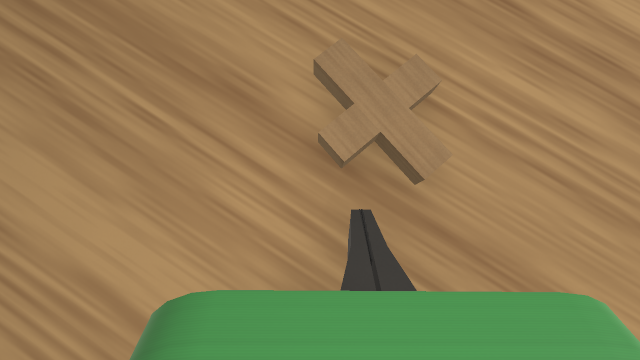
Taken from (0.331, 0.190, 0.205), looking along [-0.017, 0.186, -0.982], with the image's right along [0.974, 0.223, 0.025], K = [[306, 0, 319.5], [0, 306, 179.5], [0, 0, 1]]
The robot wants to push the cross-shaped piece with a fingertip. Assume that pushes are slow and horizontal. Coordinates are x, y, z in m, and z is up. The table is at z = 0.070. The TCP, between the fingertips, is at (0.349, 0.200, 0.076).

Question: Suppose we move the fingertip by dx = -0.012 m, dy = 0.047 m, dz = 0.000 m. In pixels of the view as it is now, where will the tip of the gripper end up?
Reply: (353, 114)

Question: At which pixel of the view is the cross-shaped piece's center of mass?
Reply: (378, 111)

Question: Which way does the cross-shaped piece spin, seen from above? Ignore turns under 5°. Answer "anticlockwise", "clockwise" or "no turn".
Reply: clockwise
